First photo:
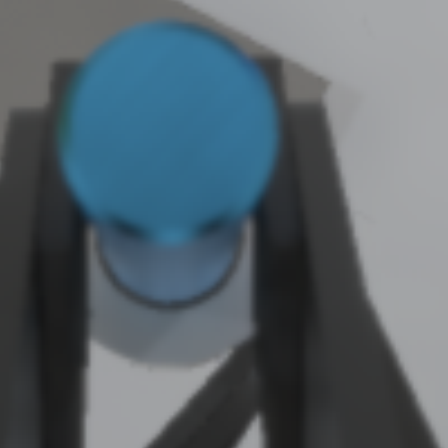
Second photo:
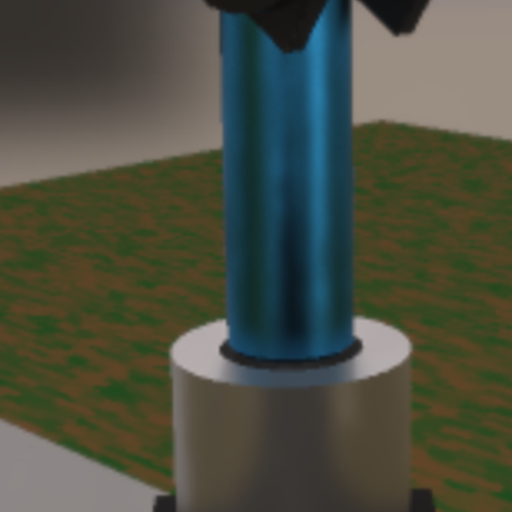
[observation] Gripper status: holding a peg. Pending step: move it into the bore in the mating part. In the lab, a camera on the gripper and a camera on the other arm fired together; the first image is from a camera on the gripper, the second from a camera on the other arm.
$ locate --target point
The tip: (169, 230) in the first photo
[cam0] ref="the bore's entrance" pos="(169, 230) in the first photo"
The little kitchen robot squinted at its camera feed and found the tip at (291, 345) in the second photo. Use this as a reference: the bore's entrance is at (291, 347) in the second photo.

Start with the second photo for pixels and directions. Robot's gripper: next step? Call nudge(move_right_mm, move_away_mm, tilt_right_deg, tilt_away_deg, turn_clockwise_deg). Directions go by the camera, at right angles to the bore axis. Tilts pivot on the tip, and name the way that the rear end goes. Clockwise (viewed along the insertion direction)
nudge(0.0, 0.0, 0, 0, 0)
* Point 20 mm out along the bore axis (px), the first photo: (169, 212)
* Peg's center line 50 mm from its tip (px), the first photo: (168, 177)
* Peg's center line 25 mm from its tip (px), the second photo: (286, 79)
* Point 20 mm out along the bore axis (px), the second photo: (287, 135)
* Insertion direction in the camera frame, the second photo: [0.01, 0.98, 0.18]
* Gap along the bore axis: 0.2 mm
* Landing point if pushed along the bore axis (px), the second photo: (291, 347)
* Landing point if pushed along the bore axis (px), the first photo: (169, 230)
